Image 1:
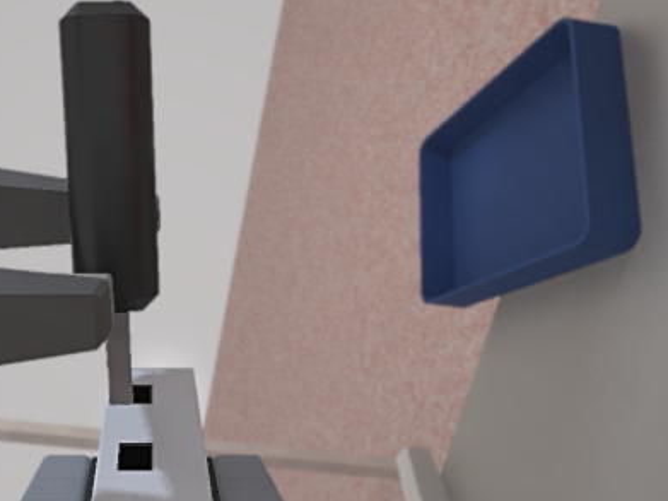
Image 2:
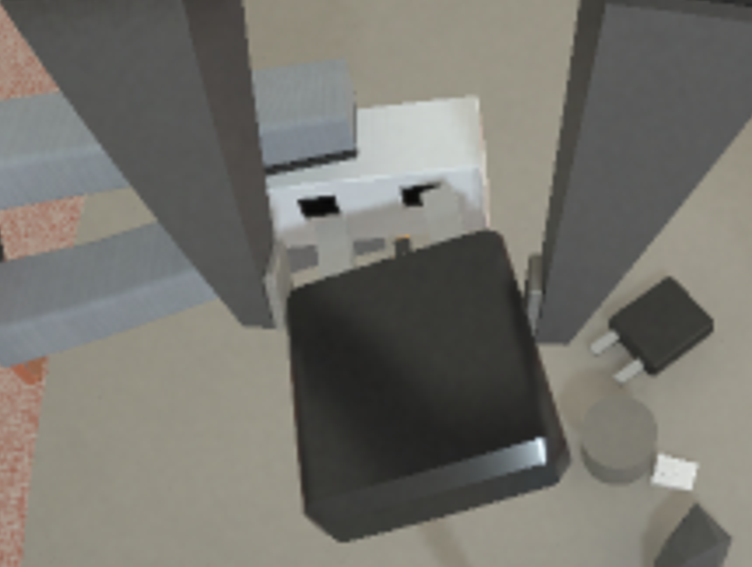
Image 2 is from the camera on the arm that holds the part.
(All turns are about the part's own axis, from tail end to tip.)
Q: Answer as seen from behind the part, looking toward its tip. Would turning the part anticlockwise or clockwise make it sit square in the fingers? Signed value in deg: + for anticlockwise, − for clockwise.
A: -15
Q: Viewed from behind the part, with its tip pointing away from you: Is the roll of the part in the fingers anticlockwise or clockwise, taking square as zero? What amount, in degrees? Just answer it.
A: 15° anticlockwise
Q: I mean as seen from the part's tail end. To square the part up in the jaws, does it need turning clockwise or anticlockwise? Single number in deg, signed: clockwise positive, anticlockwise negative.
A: 15
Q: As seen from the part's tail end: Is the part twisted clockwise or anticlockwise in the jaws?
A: Anticlockwise
